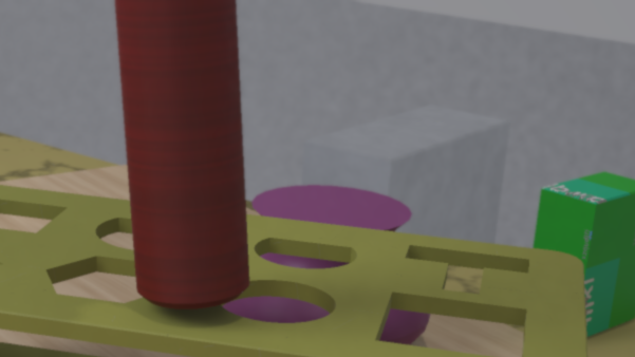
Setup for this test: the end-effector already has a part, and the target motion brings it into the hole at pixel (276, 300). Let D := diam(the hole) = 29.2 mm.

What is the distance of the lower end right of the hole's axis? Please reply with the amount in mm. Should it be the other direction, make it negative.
-20.2
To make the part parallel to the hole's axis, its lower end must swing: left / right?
Left
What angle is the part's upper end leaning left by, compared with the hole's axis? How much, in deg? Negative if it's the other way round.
6
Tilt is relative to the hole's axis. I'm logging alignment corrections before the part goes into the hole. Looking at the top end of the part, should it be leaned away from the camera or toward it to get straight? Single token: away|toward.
toward
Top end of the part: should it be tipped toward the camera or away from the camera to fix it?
toward
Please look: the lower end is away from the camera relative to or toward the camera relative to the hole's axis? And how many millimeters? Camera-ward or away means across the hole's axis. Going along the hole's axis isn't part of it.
Toward, 8.0 mm
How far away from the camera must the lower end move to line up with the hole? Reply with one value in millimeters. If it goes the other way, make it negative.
8.0
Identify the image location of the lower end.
[193, 293]
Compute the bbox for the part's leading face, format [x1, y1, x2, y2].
[145, 278, 241, 309]
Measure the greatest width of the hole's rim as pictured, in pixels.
118 px
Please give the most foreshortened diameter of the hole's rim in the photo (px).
42 px
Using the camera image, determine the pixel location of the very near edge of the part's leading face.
[191, 309]
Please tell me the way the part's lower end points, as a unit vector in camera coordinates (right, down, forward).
[0.06, 0.95, 0.31]
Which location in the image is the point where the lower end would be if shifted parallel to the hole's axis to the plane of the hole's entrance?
[193, 307]
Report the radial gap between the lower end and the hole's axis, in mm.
21.7 mm
